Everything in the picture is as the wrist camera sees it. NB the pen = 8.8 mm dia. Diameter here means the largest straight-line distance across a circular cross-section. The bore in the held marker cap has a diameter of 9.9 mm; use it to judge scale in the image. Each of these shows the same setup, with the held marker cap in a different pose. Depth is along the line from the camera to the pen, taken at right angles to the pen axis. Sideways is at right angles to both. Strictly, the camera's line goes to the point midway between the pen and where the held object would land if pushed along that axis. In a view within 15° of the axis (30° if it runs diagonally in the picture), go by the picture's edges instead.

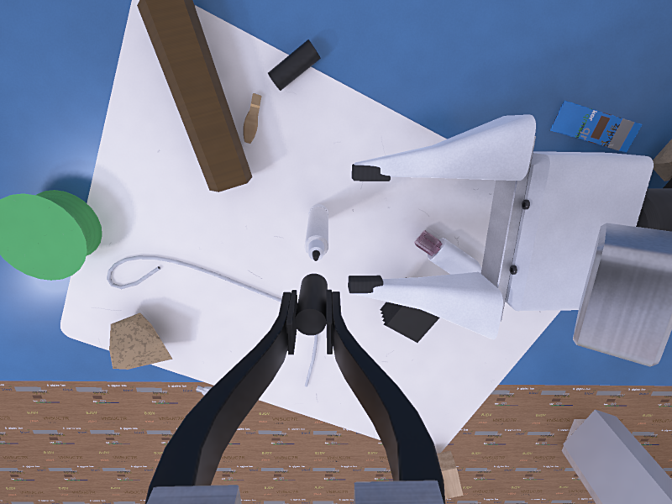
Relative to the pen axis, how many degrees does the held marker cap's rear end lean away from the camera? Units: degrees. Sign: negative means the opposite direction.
-1

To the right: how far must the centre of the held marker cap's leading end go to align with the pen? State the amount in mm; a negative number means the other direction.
0

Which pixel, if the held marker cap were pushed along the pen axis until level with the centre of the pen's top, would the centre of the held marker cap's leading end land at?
(315, 261)

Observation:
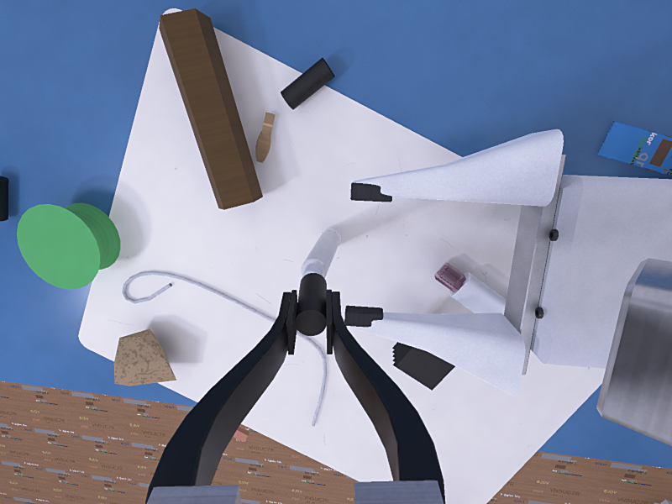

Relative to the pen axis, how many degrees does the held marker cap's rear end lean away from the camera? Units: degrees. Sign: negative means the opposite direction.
1

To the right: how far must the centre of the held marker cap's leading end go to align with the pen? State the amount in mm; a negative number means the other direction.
-3

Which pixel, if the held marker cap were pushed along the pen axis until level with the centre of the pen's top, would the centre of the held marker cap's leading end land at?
(315, 280)

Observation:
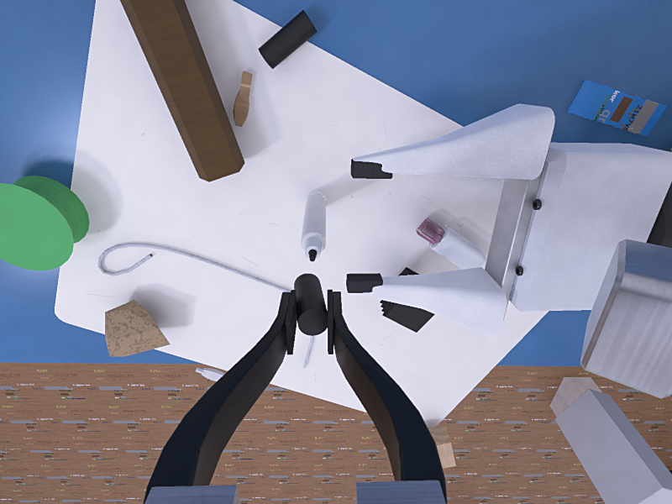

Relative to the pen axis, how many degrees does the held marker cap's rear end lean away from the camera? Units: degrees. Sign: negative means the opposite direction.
-7

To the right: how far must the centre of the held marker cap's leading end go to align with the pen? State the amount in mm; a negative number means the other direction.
2

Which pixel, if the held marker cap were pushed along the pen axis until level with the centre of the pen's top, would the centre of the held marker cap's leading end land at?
(308, 264)
